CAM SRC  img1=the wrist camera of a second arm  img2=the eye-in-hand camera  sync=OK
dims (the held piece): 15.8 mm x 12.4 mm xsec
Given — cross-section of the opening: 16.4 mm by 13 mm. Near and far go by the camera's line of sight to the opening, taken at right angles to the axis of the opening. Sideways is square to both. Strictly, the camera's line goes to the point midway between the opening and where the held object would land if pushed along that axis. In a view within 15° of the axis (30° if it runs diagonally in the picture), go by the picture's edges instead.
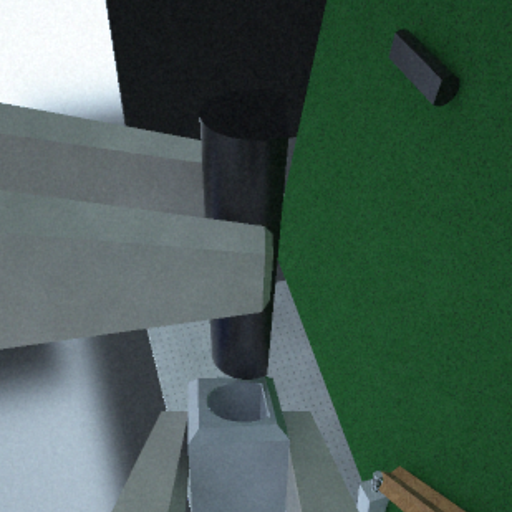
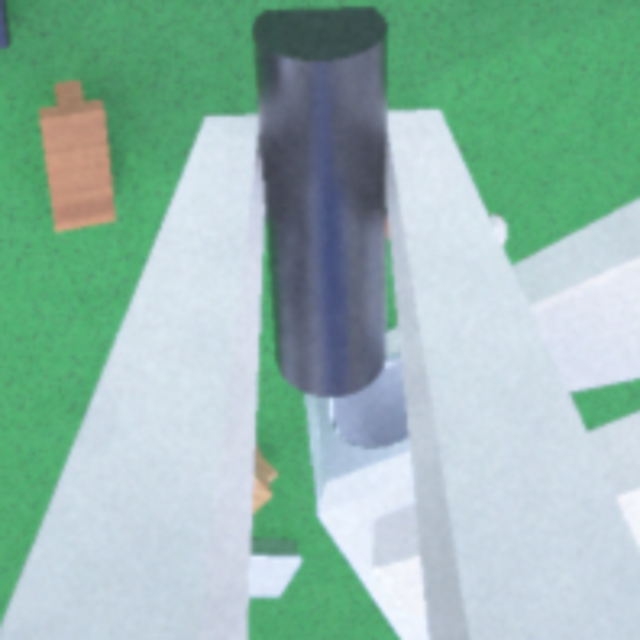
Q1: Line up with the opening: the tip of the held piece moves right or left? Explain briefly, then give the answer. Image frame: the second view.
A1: Tip at [330, 351], opening at [384, 394]
Gap along the axis ≈ 10.3 mm
Pushed straight in, it lands at [358, 398]
Its miss has a component of 24.0 px left
Scale that way ≈ 7.02 px/mm
Offset = 24.0 / 7.02 = 3.4 mm
So: right
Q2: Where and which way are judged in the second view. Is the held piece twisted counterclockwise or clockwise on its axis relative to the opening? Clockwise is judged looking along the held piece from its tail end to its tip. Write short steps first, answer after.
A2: Across its tip, its midline runs from [274, 352] to [386, 350]
Matched to the opening, that would run from [275, 356] to [385, 346]
So it's rolled about 5° clockwise
So: clockwise
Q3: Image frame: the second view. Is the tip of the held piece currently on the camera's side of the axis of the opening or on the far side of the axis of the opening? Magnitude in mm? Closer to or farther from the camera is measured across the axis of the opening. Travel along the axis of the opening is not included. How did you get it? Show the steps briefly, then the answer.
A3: The second view: tip at [330, 351], opening at [384, 394]
The first view: tip at [246, 351], opening at [243, 400]
Let g be the gap along the axis, d the offset away from the second view's camera, and s the offset to the right in the second view
s ≈ -3.4 mm
In the second view it looks 8.5 mm out along the axis: 0.68 g + 0.74 d + 0.01 s = 8.5
In the first view it looks 0.7 mm across the axis (right is positive): 0.93 d + 0.37 s = 0.7
Solving: g = 10.3 mm, d = 2.1 mm
So: 2.1 mm to the far side
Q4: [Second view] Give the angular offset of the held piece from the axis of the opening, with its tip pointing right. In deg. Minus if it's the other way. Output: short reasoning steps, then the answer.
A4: Tip at [330, 351]
50 mm back along its center line: [320, 43]
If it were straight, that would be at [167, 77]
The difference has a component of 146.6 px right
At about 8.49 px/mm, that's 146.6 / 8.49 = 17.3 mm
Its tail end leans asin(17.3 / 50) = 20° that way, so its tip points left
So: -20
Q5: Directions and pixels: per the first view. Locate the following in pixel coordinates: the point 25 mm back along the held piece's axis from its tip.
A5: [249, 264]
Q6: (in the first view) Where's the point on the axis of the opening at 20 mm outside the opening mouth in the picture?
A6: [243, 319]
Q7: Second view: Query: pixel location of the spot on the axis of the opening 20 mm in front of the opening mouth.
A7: [330, 300]
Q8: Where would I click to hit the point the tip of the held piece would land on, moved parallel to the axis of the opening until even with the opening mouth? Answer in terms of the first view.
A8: [246, 390]
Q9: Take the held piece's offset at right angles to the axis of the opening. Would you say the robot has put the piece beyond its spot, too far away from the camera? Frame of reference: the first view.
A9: Yes
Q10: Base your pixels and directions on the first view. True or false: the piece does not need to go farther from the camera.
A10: True
